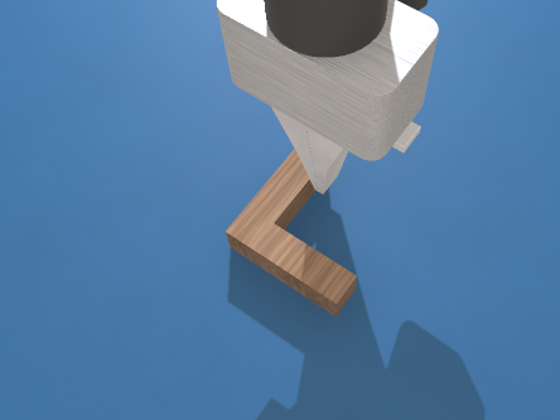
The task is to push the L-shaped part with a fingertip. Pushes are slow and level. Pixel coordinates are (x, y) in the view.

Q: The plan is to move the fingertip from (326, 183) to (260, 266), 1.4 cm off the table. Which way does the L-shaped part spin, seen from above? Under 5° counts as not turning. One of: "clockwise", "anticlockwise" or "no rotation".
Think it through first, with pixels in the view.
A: In the view, it goes mostly down.
The center of mass is at (290, 230).
The push's line passes through the center of mass.
Pushing down, through the center of mass, slides it with almost no turn.
Answer: no rotation
